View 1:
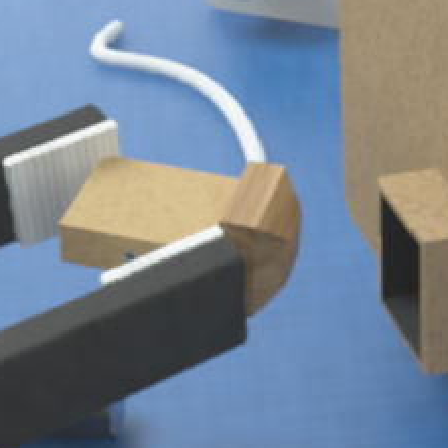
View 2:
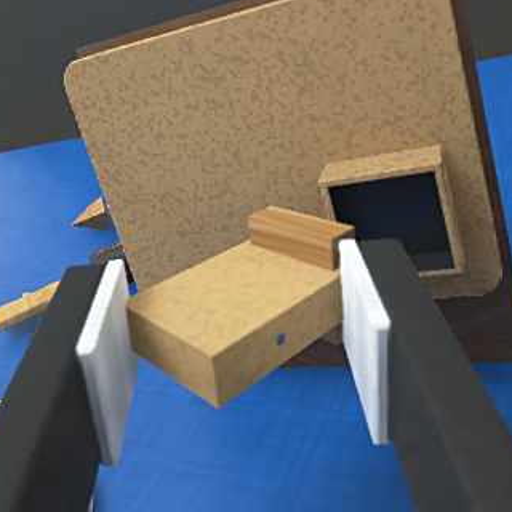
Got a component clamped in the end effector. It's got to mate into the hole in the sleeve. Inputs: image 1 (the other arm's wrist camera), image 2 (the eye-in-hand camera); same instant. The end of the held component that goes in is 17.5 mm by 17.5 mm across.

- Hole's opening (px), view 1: (400, 274)
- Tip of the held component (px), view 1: (294, 246)
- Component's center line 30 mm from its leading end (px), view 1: (113, 212)
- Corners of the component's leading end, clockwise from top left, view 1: (302, 208), (299, 253), (286, 285), (289, 240)
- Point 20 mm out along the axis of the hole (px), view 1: (273, 294)
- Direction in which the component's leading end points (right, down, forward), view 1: [0.96, 0.18, -0.20]
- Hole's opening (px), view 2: (390, 227)
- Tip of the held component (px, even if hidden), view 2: (329, 255)
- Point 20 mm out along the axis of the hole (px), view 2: (380, 283)
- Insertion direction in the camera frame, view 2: [0.32, -0.31, 0.90]
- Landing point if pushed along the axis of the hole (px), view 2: (341, 219)
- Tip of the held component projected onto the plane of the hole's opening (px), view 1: (382, 233)

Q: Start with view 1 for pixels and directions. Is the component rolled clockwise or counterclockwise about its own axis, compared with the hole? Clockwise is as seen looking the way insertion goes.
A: Clockwise

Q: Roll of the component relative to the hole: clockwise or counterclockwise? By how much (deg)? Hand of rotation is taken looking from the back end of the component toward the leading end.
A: Clockwise, 9°

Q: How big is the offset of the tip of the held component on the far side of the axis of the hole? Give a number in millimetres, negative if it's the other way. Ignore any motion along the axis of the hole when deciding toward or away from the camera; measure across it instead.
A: 6.1

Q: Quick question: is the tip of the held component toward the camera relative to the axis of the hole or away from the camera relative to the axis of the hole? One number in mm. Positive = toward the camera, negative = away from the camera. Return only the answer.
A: -6.1

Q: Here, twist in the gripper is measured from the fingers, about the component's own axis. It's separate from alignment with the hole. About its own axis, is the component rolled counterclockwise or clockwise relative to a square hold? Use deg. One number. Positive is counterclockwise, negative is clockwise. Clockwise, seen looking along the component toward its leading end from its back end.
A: 1

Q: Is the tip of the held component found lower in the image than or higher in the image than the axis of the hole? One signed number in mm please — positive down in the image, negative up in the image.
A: -6.8

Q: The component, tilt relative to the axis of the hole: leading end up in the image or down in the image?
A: Down

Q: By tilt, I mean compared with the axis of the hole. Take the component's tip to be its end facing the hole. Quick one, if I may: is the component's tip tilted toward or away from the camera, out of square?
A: Toward

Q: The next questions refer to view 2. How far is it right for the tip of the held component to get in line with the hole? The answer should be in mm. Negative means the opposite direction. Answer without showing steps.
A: 9.1

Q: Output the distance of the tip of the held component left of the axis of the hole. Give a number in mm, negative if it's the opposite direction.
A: 9.1

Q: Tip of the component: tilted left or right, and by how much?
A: Right by 28°
